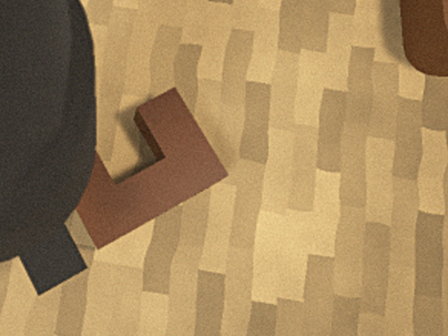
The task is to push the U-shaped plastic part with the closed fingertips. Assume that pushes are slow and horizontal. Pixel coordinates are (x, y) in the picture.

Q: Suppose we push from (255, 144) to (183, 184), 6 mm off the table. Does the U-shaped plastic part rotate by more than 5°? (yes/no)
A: yes

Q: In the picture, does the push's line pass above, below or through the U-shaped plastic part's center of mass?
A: Below it

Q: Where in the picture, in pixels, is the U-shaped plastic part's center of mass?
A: (138, 174)

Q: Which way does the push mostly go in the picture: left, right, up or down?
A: left
